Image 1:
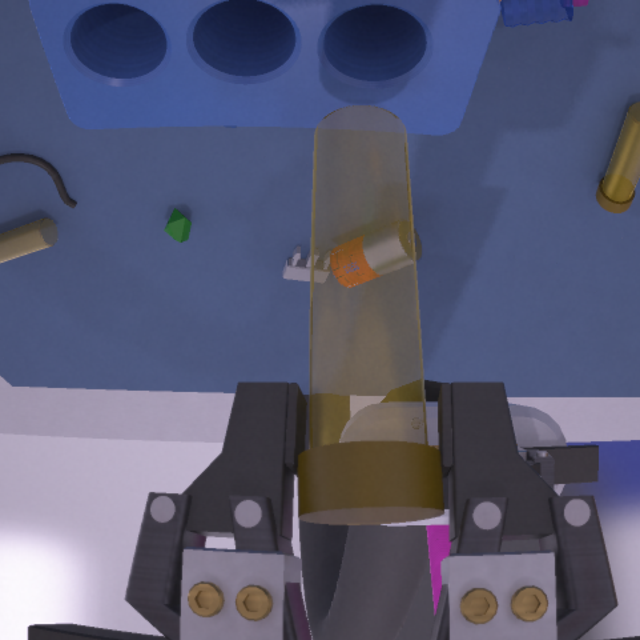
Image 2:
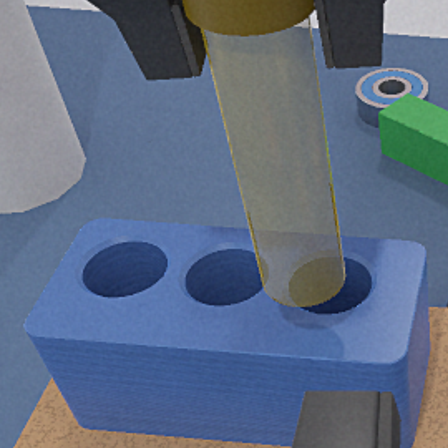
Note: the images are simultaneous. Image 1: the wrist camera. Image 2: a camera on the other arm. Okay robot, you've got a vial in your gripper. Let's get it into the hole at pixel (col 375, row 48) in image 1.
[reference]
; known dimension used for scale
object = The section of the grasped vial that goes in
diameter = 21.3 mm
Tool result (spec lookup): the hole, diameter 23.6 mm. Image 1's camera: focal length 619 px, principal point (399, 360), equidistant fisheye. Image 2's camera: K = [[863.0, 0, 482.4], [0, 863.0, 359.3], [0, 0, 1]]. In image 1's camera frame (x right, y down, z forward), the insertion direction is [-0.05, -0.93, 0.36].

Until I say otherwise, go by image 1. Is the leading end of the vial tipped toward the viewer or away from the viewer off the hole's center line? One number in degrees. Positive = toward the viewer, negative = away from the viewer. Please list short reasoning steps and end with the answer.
Leading end at (360, 133)
50 mm back along its center line: (365, 331)
If it were straight, that would be at (364, 331)
The difference has a component of 0.1 px toward the viewer
At about 2.12 px/mm, that's 0.1 / 2.12 = 0.0 mm
Its tail end leans asin(0.0 / 50) = 0° that way
Answer: 0
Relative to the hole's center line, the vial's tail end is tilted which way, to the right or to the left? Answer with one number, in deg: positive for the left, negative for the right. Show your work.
Leading end at (360, 133)
50 mm back along its center line: (365, 331)
If it were straight, that would be at (364, 331)
The difference has a component of 0.4 px to the right
At about 5.22 px/mm, that's 0.4 / 5.22 = 0.1 mm
Its tail end leans asin(0.1 / 50) = 0° that way
Answer: 0
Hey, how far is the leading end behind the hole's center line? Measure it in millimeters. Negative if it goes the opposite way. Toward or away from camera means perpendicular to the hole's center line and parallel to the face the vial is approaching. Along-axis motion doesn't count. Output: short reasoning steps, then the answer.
Image 1: leading end at (360, 133), hole at (375, 48)
Image 2: leading end at (304, 280), hole at (329, 280)
Let g be the gap along the axis, d the offset away from image 1's camera, and s the offset to the right in image 1
s ≈ -3.8 mm
In image 1 it looks 19.8 mm out along the axis: 0.64 g + 0.77 d + 0.02 s = 19.8
In image 2 it looks 1.1 mm out along the axis: 0.73 g - 0.67 d - 0.12 s = 1.1
Solving: g = 13.9 mm, d = 14.2 mm
Answer: 14.2
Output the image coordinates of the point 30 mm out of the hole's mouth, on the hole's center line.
(378, 144)
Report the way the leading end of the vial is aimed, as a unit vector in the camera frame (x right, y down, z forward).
[-0.05, -0.93, 0.36]
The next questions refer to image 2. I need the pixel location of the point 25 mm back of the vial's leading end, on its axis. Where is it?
(290, 204)
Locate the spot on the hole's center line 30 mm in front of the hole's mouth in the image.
(316, 196)
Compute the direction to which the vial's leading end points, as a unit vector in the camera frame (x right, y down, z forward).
[-0.02, 0.65, 0.76]
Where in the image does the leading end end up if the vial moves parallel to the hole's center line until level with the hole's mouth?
(311, 317)
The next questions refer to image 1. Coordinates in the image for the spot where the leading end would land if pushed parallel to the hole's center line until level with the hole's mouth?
(359, 92)
